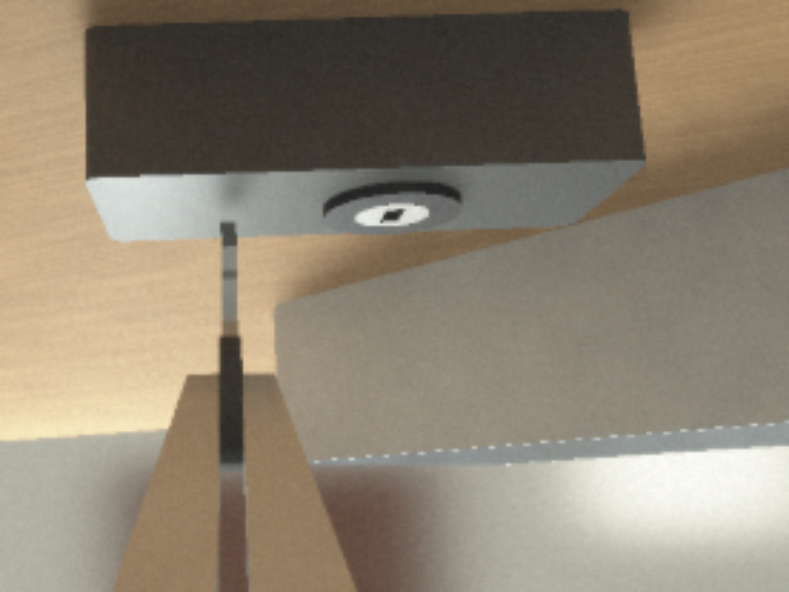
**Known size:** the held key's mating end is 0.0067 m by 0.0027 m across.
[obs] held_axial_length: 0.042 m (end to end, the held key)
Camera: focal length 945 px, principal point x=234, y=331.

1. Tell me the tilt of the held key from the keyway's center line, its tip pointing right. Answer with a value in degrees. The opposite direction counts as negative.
1
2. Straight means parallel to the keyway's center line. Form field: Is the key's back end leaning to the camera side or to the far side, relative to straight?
The back end leans 3° to the camera side.
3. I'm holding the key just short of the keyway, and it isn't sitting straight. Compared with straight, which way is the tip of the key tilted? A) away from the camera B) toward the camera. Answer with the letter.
A
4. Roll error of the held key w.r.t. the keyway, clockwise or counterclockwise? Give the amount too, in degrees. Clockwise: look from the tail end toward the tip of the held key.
Unclear from this view: probably between 22 degrees clockwise and 13 degrees counterclockwise. I'd look again from closer, or from another side.
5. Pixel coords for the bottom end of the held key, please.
x=228, y=223
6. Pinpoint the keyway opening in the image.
x=392, y=215
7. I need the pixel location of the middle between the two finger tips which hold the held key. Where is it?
x=230, y=390
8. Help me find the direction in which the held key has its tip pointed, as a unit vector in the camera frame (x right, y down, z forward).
[-0.01, -0.97, 0.24]
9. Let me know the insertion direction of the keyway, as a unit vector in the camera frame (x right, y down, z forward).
[-0.04, -0.98, 0.18]
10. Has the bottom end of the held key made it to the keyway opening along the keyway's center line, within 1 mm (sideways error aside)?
Yes
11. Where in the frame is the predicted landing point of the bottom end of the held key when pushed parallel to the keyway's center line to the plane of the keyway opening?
x=228, y=222
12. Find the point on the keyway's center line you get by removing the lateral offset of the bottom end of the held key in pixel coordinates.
x=392, y=217
